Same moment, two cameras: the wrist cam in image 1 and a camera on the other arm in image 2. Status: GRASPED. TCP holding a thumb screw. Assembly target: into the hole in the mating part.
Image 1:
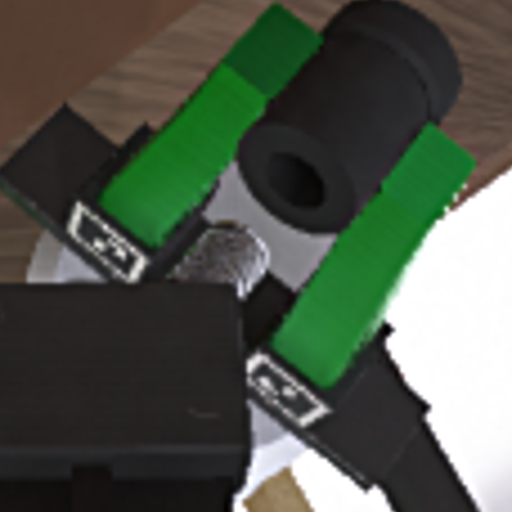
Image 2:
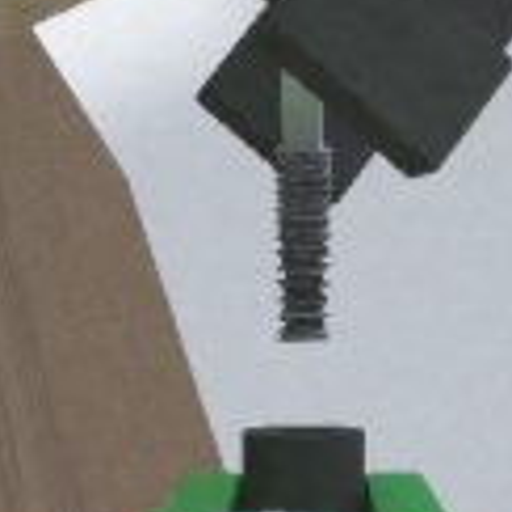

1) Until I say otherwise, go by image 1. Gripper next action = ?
It's lined up and straight, so guide it straight in.
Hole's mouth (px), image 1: [295, 181]
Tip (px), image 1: [241, 245]
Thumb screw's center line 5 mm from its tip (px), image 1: [216, 274]
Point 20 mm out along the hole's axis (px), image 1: [199, 294]
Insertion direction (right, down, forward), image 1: [0.61, -0.56, 0.56]
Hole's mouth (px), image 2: [303, 430]
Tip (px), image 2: [303, 341]
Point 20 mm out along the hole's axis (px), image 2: [303, 278]
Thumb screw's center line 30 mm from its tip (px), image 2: [303, 110]
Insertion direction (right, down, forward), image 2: [0.00, 1.00, 0.05]
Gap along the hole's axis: 0.012 m
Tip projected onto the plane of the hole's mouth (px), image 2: [303, 430]
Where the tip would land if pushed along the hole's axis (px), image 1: [295, 181]
